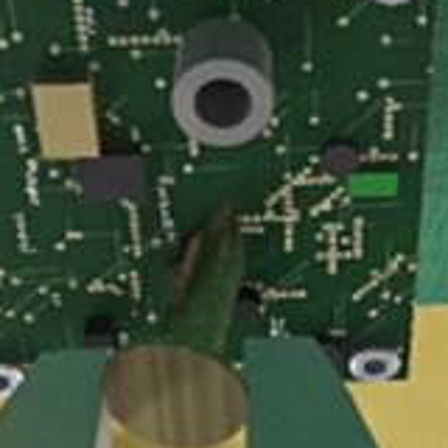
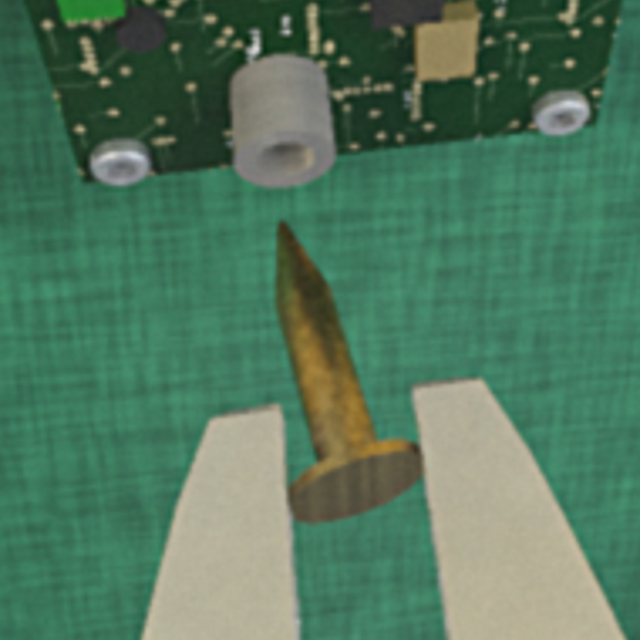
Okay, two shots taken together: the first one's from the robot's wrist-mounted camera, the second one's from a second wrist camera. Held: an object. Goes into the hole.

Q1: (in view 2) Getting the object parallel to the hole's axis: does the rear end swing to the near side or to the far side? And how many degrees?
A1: Far side, 0.9°
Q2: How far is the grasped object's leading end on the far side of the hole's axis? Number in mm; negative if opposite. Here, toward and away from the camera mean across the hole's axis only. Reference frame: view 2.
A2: -5.3
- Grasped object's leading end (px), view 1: (232, 201)
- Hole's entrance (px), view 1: (222, 103)
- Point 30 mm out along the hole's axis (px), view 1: (217, 288)
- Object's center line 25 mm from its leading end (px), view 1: (178, 382)
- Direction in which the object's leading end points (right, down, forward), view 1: [0.12, -0.56, 0.82]
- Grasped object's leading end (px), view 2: (281, 222)
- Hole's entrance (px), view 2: (285, 159)
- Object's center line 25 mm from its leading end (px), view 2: (352, 467)
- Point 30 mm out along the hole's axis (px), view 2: (309, 436)
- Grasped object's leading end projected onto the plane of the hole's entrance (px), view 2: (274, 133)
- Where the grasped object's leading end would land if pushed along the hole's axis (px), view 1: (232, 143)
